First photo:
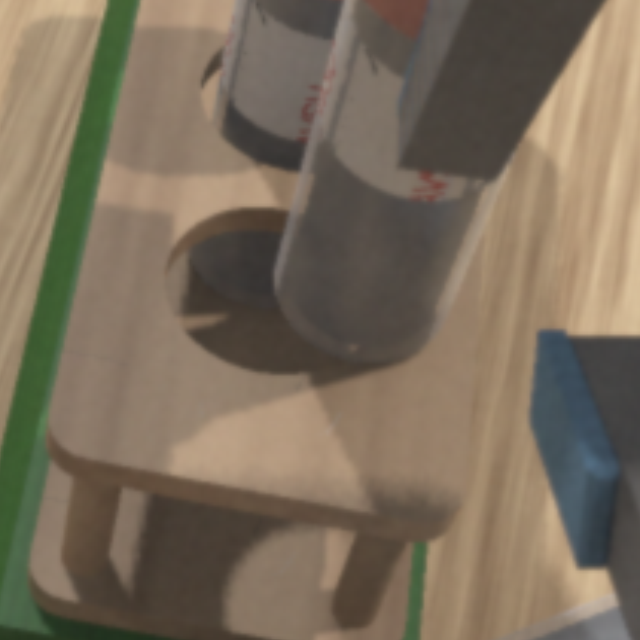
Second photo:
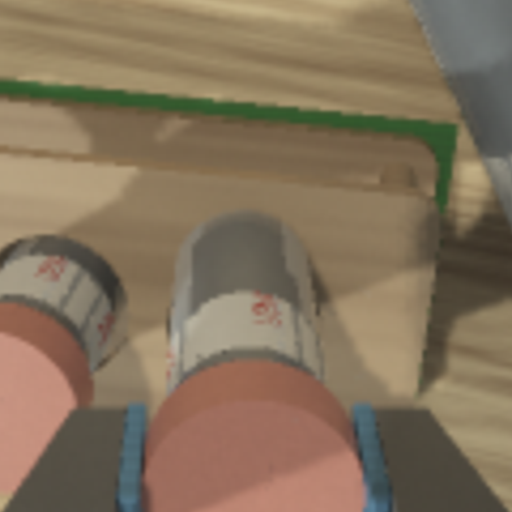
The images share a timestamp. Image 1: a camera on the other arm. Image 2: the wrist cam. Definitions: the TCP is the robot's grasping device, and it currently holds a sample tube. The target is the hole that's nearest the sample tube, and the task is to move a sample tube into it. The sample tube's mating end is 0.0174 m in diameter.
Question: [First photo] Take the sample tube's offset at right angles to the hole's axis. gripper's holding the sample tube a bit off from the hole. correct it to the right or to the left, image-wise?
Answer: to the left

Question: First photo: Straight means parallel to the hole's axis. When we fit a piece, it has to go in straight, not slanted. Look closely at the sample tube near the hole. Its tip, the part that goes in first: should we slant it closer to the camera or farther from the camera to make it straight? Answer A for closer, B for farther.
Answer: A

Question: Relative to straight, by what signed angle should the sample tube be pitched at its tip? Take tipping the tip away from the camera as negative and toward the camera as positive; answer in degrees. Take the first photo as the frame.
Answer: +7.1°

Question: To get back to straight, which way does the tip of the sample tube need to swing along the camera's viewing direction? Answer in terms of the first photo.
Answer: Toward the camera
